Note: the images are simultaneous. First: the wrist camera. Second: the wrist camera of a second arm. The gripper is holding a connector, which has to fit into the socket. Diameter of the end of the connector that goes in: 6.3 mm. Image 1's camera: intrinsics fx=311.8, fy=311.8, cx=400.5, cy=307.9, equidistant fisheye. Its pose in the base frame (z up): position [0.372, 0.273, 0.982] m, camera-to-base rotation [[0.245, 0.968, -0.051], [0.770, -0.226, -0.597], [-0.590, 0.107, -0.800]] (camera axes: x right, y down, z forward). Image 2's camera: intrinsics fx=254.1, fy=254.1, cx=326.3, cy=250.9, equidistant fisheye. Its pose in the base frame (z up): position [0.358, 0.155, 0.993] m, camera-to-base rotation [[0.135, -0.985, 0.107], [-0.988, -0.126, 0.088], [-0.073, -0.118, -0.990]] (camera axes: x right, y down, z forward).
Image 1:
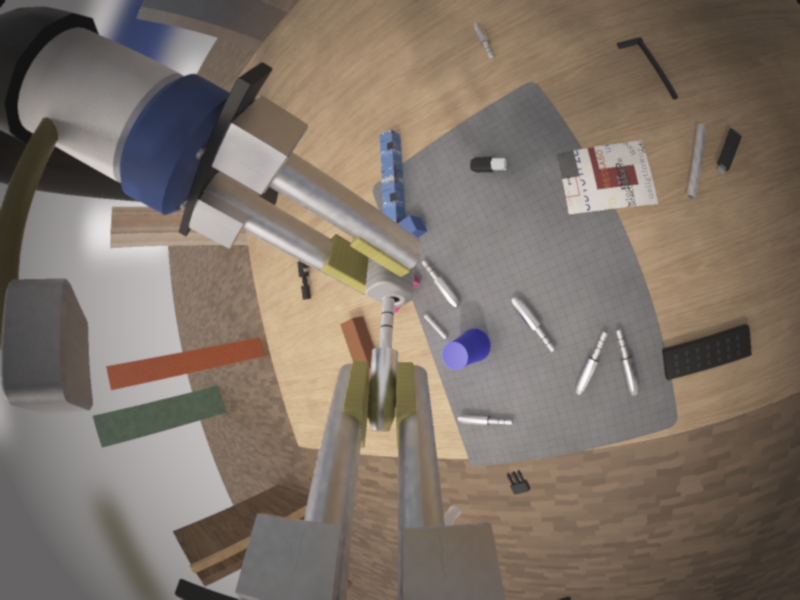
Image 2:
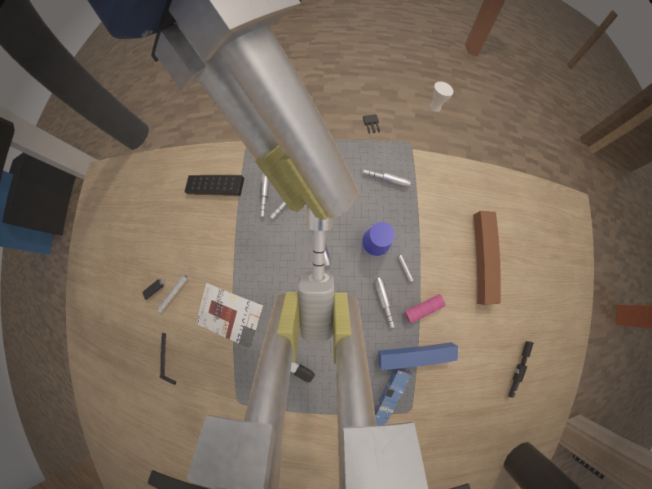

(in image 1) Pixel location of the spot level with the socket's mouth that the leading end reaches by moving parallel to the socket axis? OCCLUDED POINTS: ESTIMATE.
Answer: [388, 297]

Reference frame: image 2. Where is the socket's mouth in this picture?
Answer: [318, 277]

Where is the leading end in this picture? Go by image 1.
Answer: [388, 299]

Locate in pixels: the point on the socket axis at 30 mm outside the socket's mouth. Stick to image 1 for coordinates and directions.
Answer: [391, 351]

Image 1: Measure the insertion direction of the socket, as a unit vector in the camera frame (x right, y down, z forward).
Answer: [0.02, -0.88, 0.48]

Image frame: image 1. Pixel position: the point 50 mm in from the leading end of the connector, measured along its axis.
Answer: [382, 391]

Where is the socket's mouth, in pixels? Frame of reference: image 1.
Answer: [393, 299]

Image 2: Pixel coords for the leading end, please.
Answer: [318, 278]

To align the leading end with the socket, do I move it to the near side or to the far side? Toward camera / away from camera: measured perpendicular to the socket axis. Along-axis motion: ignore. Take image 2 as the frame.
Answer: Far side

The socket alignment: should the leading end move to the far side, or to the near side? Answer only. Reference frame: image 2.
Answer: Far side

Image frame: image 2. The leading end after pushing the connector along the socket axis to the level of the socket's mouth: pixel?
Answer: [318, 280]

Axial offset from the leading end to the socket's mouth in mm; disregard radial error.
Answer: 1.2 mm

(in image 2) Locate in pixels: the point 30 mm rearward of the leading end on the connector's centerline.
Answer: [319, 226]

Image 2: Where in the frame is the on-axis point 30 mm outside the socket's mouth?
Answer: [318, 226]

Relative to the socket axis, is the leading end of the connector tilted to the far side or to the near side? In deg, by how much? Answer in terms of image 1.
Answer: Near side, 1°

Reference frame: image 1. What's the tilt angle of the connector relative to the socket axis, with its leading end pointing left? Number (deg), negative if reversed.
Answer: -1
